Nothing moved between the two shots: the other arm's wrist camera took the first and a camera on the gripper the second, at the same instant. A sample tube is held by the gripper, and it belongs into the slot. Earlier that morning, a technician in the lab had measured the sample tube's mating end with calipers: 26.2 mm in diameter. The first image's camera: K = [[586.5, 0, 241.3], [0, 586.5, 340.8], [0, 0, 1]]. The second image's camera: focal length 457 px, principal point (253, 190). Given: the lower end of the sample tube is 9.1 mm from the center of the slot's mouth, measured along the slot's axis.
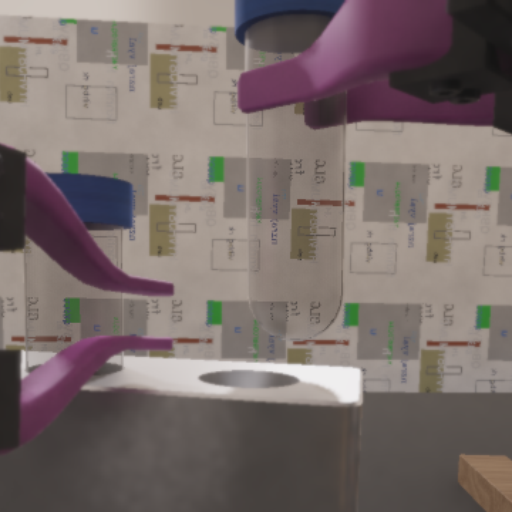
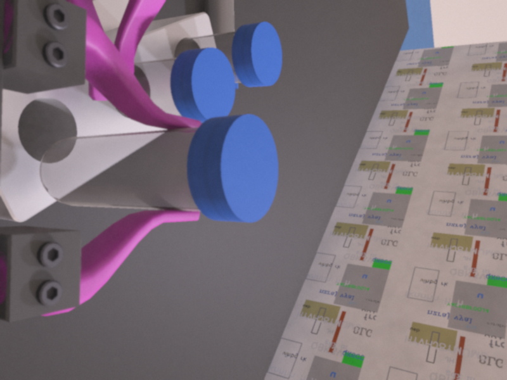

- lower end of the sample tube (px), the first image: (295, 340)
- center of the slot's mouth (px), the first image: (249, 378)
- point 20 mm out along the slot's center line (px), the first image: (250, 302)
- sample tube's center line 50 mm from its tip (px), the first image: (295, 154)
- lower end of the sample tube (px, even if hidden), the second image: (56, 171)
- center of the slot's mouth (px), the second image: (49, 130)
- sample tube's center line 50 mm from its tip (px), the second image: (148, 170)
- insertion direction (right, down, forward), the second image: [-0.85, -0.07, 0.52]
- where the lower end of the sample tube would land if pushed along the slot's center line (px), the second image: (42, 170)
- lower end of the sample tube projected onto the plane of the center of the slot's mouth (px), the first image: (294, 372)

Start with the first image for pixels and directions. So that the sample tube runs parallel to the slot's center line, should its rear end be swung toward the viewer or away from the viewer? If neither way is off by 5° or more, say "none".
none

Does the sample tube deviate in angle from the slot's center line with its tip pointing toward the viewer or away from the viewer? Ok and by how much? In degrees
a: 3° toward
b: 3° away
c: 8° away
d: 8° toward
b

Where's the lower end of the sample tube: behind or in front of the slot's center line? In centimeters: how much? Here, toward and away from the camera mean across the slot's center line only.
behind, 1.16 cm

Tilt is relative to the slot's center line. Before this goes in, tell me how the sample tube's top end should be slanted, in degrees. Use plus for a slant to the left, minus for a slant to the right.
-2°

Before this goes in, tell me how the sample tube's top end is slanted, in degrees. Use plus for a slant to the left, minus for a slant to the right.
+2°
